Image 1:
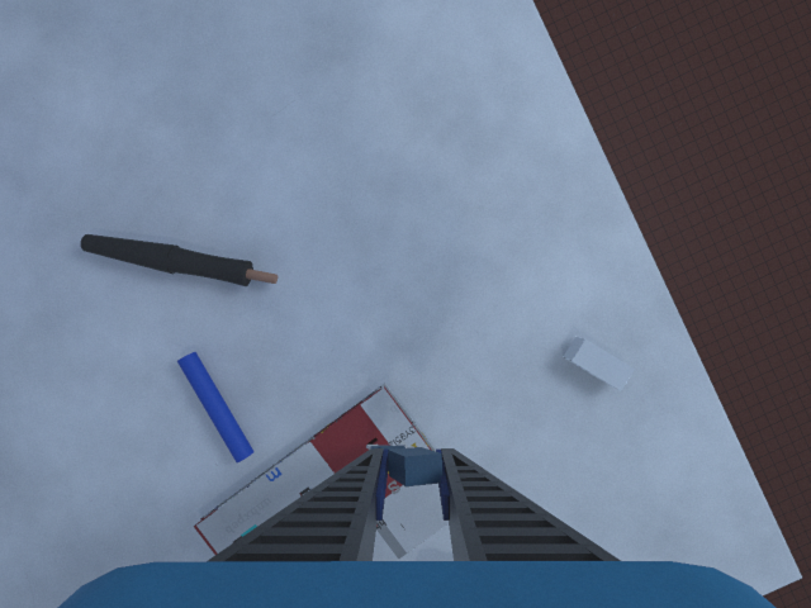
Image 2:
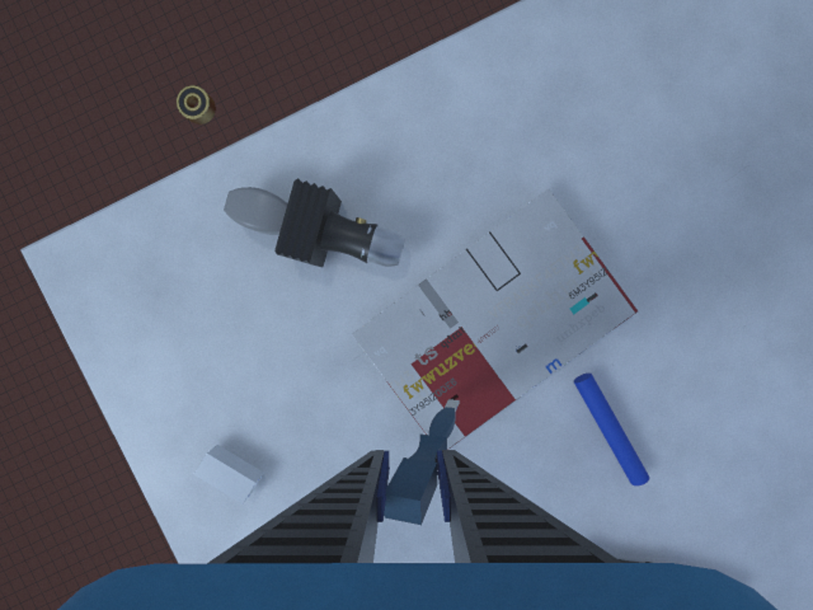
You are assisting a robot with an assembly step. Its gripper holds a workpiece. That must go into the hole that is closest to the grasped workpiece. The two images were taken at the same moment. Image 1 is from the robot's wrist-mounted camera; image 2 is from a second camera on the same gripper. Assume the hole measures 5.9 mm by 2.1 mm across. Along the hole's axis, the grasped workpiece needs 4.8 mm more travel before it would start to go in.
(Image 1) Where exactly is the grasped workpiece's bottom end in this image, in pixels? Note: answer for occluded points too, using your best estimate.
(371, 446)
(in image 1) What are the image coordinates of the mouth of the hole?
(372, 442)
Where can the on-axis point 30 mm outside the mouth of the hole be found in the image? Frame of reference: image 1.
(366, 466)
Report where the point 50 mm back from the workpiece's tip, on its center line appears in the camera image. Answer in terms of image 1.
(400, 459)
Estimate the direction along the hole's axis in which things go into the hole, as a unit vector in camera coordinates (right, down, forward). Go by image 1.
[0.01, -0.03, 1.00]
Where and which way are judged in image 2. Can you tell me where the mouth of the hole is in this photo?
(453, 399)
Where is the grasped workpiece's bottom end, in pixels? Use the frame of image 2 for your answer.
(453, 401)
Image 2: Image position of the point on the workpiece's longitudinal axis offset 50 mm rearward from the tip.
(425, 461)
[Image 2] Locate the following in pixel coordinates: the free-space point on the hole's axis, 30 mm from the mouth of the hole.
(459, 416)
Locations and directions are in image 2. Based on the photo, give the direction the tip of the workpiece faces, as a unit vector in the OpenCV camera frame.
[0.31, -0.26, 0.91]
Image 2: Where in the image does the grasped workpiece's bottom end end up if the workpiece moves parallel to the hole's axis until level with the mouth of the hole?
(453, 398)
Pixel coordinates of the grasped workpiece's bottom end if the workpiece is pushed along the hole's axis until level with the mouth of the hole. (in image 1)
(372, 442)
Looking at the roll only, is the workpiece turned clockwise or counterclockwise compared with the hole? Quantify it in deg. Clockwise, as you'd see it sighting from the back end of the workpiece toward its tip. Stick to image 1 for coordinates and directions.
Unclear from this view: probably between 40° clockwise and 11° clockwise. I'd look again from closer, or from another side.
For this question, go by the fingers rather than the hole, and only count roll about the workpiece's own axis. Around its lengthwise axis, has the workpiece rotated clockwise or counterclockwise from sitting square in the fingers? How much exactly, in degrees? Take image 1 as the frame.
Hard to tell from this view: somewhere between 3° clockwise and 25° counterclockwise. I'd look again from closer, or from another side.
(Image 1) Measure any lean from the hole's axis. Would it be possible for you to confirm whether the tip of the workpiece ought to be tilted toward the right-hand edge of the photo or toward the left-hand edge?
It ought to be tilted toward the right-hand edge.
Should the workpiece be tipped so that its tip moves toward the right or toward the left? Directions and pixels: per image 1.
Its tip should move toward the right.
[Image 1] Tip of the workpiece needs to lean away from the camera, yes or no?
No
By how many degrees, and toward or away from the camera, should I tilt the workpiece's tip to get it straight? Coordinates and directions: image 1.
18 degrees, toward the camera.
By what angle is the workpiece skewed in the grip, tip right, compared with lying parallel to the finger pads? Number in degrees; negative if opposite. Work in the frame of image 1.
-18
